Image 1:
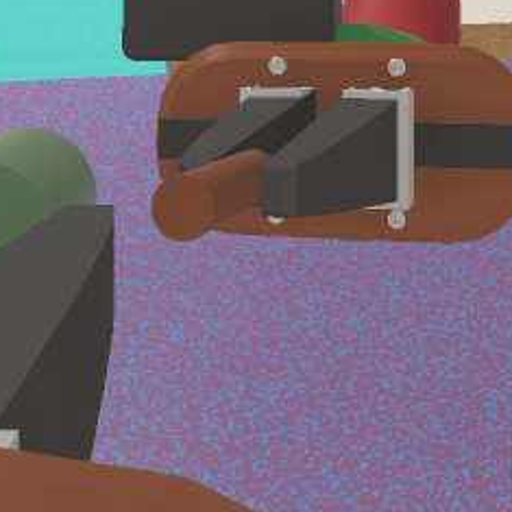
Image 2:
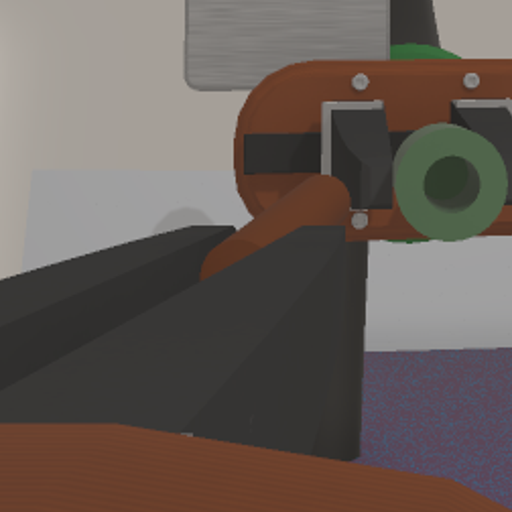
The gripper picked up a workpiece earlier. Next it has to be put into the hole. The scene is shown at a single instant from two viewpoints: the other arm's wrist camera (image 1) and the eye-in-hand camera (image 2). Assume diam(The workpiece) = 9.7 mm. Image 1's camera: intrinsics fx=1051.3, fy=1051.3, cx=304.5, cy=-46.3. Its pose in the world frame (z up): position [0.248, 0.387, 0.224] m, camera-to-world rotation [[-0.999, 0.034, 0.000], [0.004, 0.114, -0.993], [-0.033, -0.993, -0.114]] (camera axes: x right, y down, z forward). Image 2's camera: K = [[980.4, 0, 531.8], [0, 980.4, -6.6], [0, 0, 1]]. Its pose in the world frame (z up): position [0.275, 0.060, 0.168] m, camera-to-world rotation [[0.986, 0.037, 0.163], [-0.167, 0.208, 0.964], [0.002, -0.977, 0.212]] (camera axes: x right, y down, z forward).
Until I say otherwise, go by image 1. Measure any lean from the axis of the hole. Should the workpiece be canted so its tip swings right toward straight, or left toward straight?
Right
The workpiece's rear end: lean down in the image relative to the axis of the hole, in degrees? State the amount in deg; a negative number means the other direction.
5.5
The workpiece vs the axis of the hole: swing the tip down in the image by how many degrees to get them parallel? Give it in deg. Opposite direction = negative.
5.5
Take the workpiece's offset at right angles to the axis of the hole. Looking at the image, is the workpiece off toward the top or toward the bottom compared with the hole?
It's off toward the bottom of the image.
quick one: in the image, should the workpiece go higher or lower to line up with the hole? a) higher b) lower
a
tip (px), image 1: [182, 208]
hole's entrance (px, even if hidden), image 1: [29, 194]
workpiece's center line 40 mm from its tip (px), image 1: [247, 178]
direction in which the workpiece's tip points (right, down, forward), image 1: [-0.19, -0.10, -0.98]
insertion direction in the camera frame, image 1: [0.00, 0.00, -1.00]
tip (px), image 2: [322, 202]
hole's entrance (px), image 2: [452, 184]
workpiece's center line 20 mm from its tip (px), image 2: [291, 230]
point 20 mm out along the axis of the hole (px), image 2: [462, 196]
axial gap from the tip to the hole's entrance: 1 mm
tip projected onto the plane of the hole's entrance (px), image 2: [322, 201]
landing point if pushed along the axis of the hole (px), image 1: [181, 210]
